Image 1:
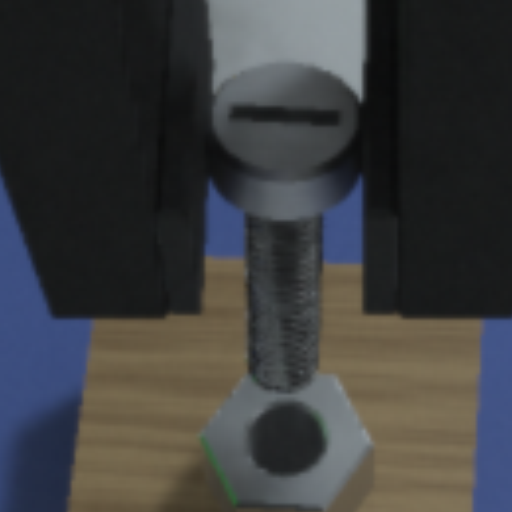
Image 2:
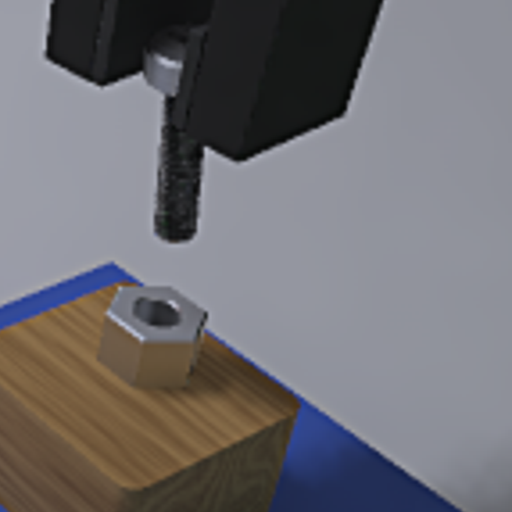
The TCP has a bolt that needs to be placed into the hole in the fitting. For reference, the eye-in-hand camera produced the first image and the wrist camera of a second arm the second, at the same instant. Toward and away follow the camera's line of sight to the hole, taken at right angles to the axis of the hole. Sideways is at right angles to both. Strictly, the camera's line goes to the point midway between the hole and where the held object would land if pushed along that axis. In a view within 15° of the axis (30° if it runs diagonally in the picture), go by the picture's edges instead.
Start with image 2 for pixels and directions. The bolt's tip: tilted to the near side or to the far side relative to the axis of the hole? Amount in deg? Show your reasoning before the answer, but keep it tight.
If it were straight, the bolt would be seen about 57° from end-on
It's seen about 53° from end-on
Its back end leans 57 - 53 = 4° to the near side, so its tip points to the far side
Answer: Far side, 4°

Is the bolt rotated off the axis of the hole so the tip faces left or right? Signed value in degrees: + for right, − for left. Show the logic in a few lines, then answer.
Tip at (174, 231)
10 mm back along its center line: (179, 174)
If it were straight, that would be at (188, 172)
The difference has a component of 7.7 px left
At about 7.52 px/mm, that's 7.7 / 7.52 = 1.0 mm
Its back end leans asin(1.0 / 10) = 6° that way, so its tip points right
Answer: 6
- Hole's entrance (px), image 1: (285, 438)
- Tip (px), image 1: (282, 366)
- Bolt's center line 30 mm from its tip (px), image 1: (284, 124)
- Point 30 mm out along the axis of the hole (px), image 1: (271, 265)
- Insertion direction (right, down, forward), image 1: [-0.01, 0.37, 0.93]
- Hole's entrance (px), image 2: (157, 311)
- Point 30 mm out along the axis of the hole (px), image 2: (196, 136)
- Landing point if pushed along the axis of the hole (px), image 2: (157, 310)
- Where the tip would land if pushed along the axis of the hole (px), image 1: (288, 440)

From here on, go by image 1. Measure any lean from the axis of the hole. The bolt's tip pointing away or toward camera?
toward
